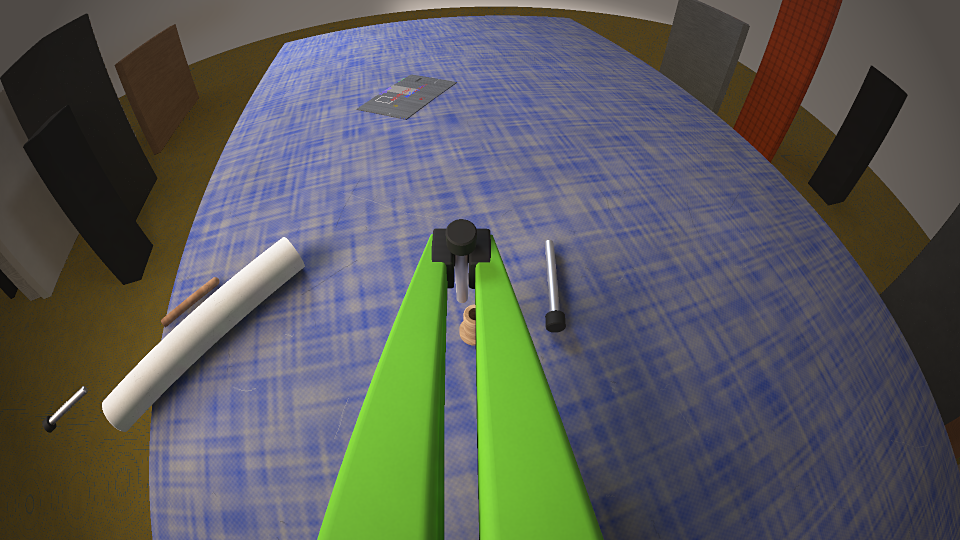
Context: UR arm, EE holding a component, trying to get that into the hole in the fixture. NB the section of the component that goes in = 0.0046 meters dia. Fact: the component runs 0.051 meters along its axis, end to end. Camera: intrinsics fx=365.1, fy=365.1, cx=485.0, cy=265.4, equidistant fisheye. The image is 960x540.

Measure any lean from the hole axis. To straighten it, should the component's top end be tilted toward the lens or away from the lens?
Away from the lens, 12 degrees.
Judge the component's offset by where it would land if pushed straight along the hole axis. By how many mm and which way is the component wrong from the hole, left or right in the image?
5.5 mm left
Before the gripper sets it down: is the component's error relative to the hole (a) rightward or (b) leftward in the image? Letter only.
b
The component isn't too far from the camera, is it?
Yes, it is.
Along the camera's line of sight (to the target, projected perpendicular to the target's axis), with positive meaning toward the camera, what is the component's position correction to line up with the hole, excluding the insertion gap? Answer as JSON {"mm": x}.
{"mm": 5.5}
